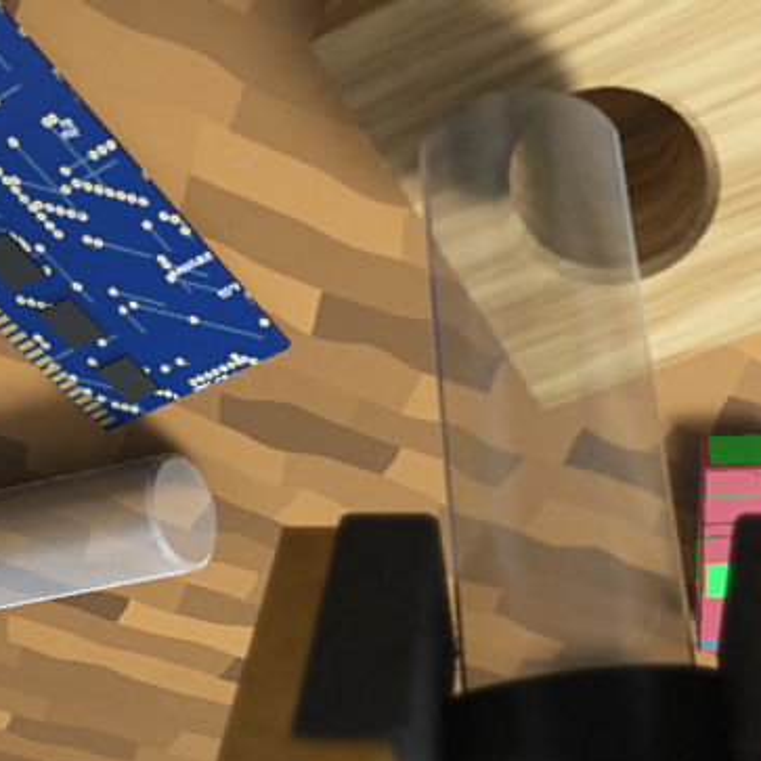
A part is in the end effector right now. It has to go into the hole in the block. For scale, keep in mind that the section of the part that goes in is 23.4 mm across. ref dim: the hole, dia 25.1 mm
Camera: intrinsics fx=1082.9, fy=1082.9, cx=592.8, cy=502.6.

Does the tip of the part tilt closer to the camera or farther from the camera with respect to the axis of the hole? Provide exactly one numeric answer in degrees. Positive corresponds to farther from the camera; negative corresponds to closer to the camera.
-27

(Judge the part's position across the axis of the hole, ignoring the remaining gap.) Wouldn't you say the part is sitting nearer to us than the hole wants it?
Yes

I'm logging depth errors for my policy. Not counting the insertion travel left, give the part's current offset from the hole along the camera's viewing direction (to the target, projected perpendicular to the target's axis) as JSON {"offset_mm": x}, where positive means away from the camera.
{"offset_mm": -7}

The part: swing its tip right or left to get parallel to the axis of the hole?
Right

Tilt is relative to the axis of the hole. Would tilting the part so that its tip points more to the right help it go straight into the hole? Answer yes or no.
yes
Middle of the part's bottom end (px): [519, 150]
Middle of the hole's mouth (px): [608, 189]
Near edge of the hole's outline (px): [615, 92]
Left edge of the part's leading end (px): [429, 156]
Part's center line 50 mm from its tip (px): [565, 559]
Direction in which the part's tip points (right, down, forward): [-0.12, -0.94, 0.31]
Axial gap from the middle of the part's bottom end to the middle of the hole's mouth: 5 mm
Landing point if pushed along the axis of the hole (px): [521, 130]
